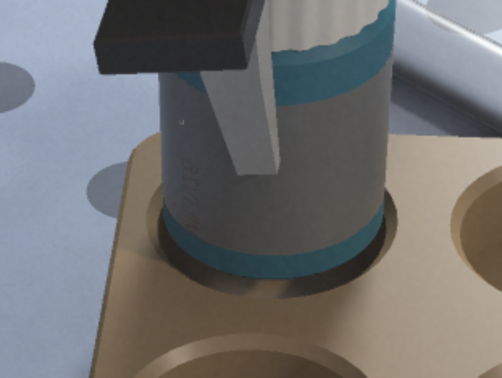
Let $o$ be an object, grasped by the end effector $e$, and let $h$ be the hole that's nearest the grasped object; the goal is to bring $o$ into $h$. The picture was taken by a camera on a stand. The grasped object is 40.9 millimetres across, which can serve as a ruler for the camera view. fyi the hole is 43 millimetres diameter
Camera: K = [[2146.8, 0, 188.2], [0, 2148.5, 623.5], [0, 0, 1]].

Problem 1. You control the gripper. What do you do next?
It's lined up and straight, so push it straight in.
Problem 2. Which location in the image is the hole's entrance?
[271, 217]
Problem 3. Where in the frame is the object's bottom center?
[272, 217]
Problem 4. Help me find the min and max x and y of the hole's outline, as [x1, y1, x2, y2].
[156, 149, 386, 291]
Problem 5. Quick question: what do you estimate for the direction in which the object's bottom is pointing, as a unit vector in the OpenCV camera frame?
[0.02, 0.67, 0.74]
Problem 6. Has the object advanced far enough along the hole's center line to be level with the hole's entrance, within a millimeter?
yes
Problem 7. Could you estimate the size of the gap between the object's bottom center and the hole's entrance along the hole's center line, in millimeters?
0 mm
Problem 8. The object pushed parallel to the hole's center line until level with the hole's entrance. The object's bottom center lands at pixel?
[272, 218]
